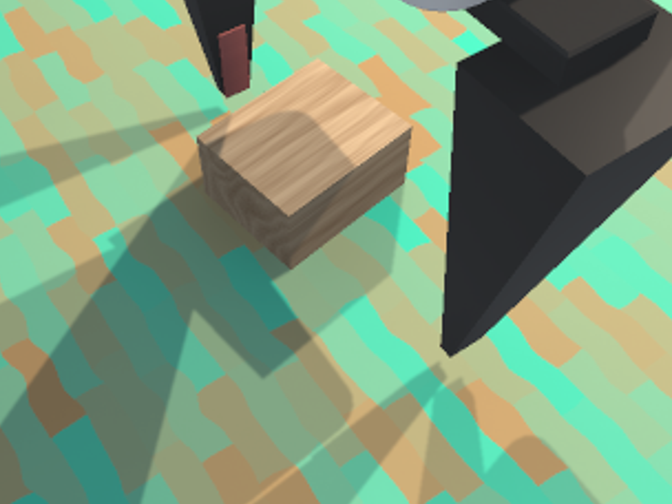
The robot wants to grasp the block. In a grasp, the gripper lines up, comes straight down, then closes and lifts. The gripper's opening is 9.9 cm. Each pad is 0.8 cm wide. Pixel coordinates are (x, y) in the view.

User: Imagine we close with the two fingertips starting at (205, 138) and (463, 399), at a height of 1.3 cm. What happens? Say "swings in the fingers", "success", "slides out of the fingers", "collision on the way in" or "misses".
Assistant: slides out of the fingers
